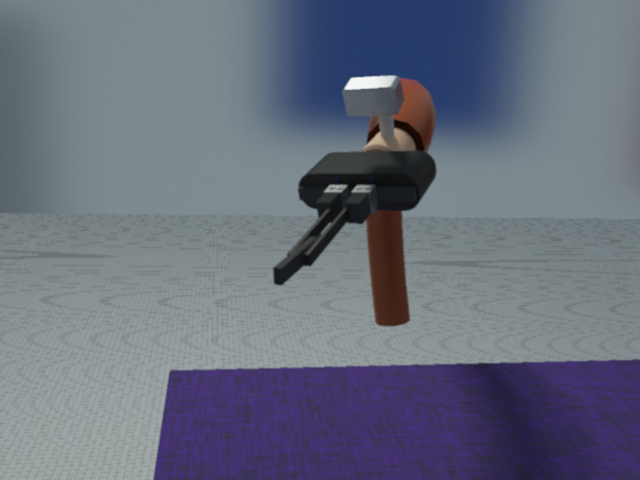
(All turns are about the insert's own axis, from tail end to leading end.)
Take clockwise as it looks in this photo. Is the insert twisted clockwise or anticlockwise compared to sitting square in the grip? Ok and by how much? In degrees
clockwise, 7 degrees
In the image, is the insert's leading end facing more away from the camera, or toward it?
toward
